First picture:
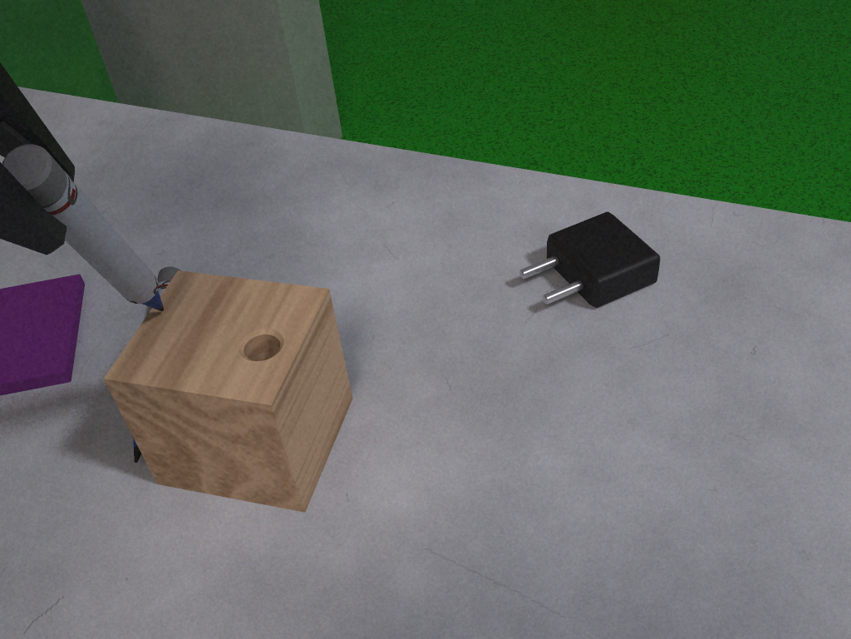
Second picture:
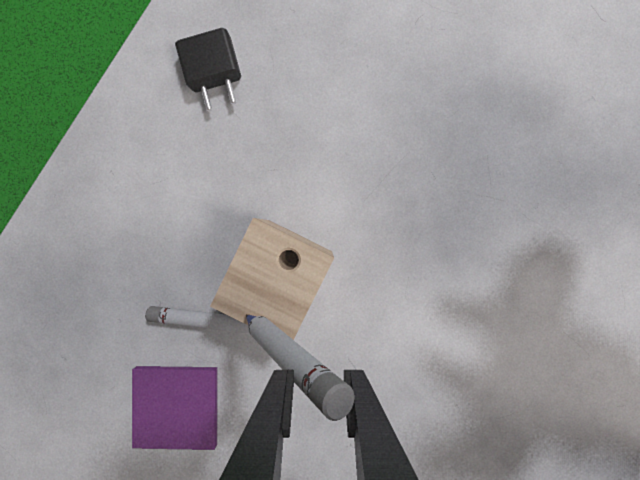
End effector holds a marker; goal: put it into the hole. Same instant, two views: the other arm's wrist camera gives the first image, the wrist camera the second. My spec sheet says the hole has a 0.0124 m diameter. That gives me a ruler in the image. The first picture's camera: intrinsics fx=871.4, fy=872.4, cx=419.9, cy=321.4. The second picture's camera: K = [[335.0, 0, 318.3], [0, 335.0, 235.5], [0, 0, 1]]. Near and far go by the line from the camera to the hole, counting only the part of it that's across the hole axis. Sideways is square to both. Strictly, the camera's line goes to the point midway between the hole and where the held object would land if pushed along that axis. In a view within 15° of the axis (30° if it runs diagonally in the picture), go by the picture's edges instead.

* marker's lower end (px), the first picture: [162, 309]
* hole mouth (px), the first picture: [261, 344]
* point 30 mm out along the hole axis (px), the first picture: [240, 277]
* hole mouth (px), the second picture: [288, 260]
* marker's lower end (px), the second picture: [246, 315]
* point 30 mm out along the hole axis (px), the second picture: [282, 265]
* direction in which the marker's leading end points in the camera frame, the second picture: [-0.46, -0.05, 0.88]
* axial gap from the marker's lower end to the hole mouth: 2 mm
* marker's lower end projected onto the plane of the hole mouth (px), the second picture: [247, 314]
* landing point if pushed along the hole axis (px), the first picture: [164, 314]
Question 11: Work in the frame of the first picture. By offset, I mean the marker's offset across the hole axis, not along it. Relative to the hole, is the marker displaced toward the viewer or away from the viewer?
Away from the viewer
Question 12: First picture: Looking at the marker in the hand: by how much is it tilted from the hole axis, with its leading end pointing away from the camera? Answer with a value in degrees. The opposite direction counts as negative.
28
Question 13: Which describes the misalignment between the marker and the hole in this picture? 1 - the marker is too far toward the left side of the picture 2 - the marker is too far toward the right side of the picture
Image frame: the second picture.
1
